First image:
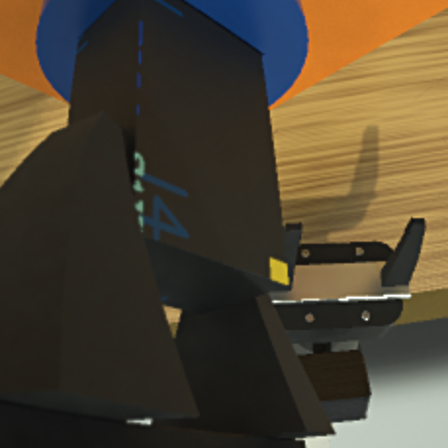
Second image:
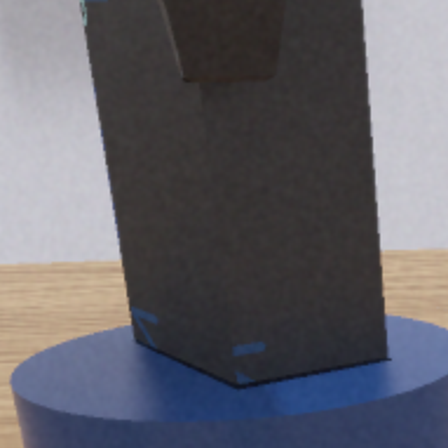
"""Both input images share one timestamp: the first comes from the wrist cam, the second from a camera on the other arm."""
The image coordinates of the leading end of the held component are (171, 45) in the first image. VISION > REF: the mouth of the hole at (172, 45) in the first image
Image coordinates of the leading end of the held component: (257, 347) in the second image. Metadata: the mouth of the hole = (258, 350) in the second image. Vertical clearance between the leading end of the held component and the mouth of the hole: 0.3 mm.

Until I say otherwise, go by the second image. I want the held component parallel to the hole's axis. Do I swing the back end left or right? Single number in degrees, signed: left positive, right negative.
+0.2

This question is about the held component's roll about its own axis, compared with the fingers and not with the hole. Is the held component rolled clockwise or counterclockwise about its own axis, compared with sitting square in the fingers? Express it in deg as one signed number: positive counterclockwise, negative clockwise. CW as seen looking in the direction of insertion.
+19.1

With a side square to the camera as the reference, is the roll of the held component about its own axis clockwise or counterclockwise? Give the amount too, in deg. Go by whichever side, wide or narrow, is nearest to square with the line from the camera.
24.8° counterclockwise

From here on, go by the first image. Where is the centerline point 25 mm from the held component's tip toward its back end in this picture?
(172, 125)

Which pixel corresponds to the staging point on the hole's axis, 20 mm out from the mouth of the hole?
(173, 107)

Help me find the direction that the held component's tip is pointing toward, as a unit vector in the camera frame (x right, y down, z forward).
[0.00, -0.90, 0.44]

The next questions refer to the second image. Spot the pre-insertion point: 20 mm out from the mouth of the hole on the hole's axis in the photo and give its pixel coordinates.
(242, 220)

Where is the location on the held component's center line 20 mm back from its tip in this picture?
(241, 218)

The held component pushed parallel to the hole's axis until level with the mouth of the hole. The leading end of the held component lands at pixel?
(257, 349)

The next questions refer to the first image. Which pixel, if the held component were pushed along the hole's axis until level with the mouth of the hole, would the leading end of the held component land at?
(171, 44)
